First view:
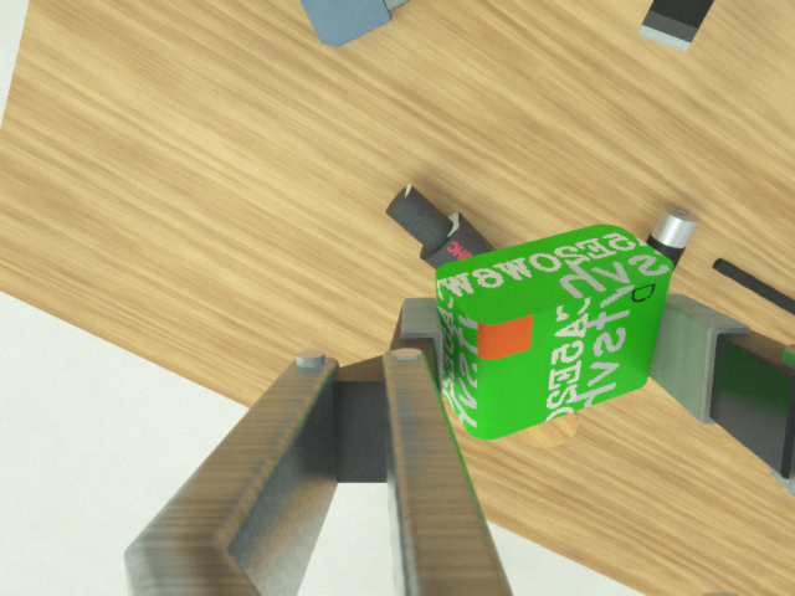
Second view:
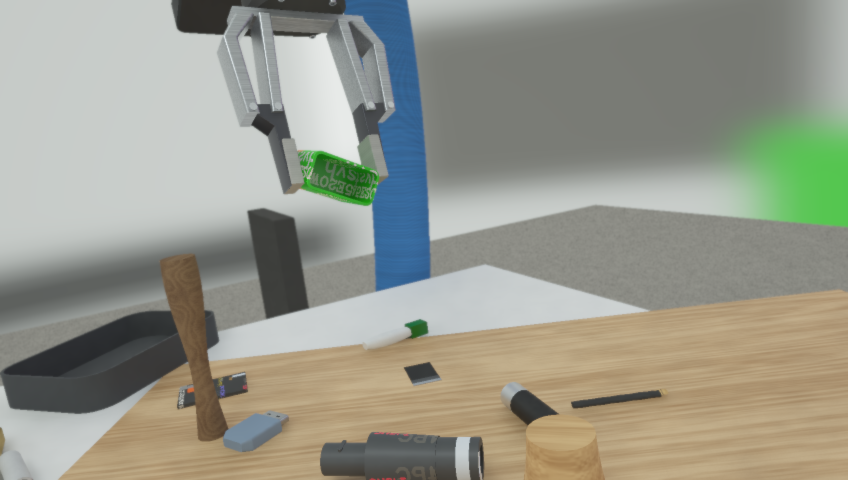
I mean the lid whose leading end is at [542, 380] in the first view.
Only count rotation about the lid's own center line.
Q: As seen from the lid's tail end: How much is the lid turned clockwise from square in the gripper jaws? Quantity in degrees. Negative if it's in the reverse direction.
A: -22

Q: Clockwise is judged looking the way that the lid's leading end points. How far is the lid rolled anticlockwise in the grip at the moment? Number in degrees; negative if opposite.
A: 22

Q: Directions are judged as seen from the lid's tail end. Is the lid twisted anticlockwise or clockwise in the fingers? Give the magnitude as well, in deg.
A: 22 degrees anticlockwise

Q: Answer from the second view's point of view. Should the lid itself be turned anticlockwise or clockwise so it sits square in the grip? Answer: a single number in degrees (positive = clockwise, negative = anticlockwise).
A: -22
